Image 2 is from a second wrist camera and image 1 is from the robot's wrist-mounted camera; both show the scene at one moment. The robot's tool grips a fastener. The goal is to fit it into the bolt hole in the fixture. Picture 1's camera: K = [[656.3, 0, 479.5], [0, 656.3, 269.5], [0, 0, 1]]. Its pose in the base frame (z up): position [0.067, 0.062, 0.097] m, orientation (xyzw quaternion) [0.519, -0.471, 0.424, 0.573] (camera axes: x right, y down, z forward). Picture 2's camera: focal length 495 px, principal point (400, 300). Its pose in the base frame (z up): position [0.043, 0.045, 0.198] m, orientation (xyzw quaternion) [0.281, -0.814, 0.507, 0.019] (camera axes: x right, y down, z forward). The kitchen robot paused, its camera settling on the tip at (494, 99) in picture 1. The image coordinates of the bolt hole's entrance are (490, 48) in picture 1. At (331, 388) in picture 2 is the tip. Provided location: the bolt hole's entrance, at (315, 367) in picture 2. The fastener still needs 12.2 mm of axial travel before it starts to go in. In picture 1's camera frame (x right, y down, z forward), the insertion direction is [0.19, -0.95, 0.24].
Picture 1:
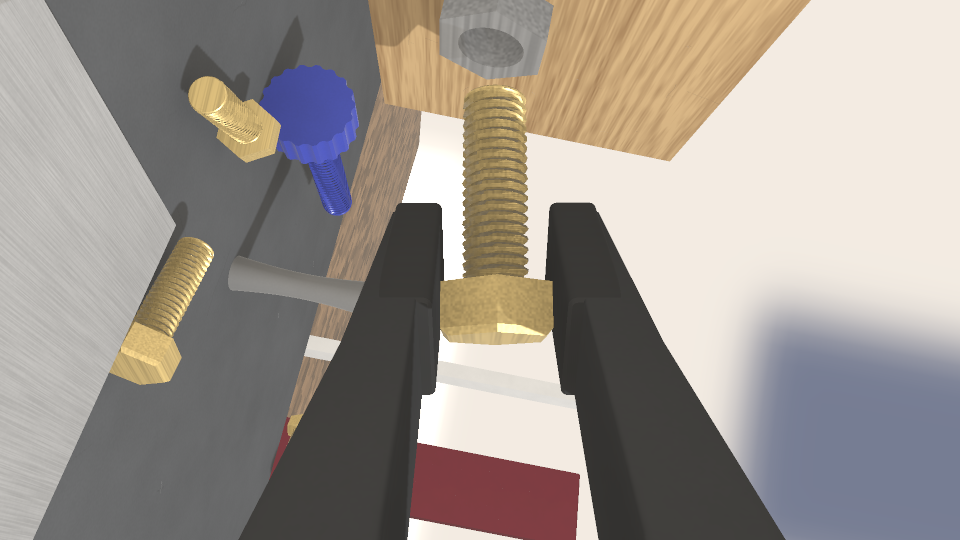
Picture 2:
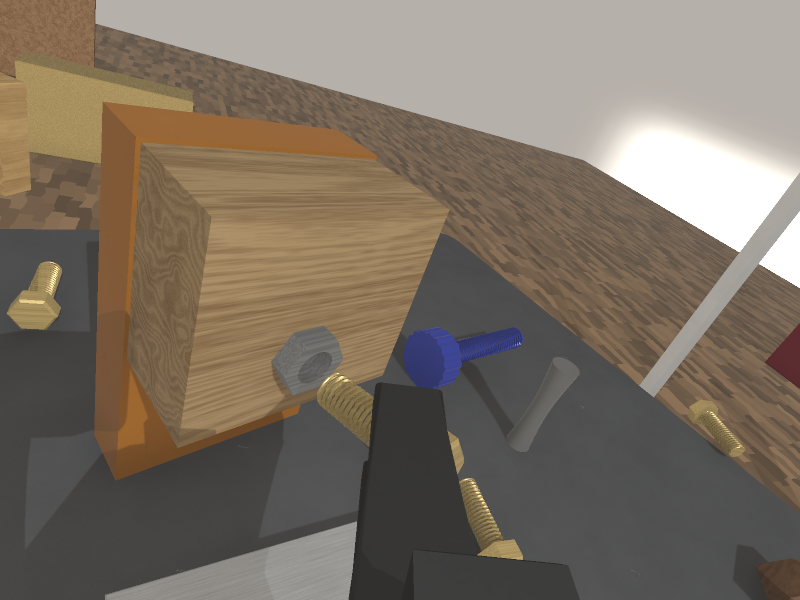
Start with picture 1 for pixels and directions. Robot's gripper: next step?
Tilt the fastener's back end 11° left, pivoting on its tip. Shift the fastener 2.7 mm left and 3.2 mm away from the camera. Then guide it straight in.

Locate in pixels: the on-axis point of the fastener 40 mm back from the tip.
(495, 310)

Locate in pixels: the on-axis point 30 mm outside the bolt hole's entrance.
(461, 189)

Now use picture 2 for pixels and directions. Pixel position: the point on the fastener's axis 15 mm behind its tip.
(363, 414)

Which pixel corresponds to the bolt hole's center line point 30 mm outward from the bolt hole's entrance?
(371, 432)

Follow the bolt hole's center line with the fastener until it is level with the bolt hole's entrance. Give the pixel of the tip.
(309, 363)

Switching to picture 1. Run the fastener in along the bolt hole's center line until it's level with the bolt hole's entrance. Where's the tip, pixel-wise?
(506, 42)

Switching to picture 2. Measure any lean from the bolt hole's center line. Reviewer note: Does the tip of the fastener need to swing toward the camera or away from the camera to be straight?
The tip needs to swing 8° toward the camera.
